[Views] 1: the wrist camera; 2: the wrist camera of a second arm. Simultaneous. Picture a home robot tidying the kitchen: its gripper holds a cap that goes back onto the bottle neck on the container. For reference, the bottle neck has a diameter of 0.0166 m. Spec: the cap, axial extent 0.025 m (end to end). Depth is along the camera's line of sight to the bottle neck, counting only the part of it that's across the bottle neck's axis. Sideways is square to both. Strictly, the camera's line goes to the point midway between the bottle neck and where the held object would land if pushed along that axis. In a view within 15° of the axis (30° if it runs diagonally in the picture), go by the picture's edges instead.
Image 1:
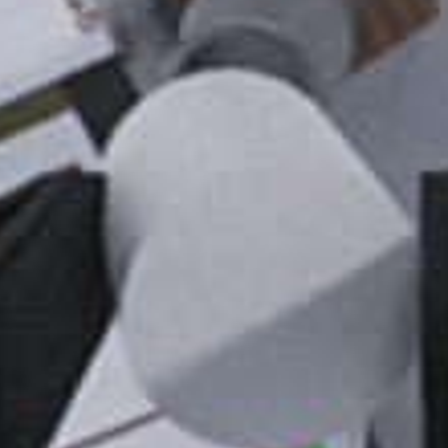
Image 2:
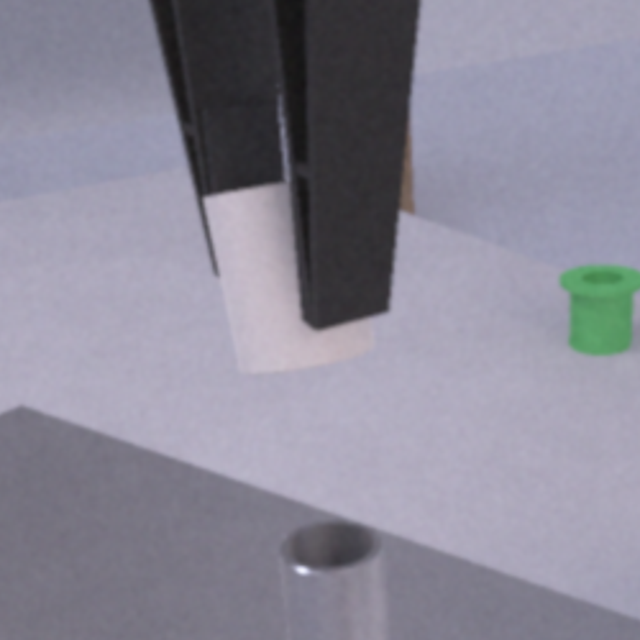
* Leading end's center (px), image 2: (308, 359)
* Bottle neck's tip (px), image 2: (331, 544)

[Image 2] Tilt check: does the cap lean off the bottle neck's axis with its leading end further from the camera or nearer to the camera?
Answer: Nearer

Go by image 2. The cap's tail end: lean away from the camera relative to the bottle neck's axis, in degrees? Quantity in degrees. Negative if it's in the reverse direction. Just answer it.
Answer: 13.9
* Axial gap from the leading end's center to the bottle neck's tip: 31 mm
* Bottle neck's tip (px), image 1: (240, 100)
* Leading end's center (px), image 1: (224, 191)
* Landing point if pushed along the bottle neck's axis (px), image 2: (323, 539)
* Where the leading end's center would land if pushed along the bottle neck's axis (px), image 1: (262, 99)

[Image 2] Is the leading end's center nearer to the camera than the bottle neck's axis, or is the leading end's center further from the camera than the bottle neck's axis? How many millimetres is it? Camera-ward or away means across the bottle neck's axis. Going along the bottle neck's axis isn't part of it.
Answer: Further, 2 mm
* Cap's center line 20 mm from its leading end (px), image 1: (267, 283)
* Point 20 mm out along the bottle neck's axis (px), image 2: (321, 429)

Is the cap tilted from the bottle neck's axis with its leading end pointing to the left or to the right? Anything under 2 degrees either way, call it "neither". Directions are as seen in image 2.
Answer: Right

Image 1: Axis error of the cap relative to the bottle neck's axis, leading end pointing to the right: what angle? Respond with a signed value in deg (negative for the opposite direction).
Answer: -14.2

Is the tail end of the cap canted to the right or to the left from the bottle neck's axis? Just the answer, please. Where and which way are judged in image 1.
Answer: Right
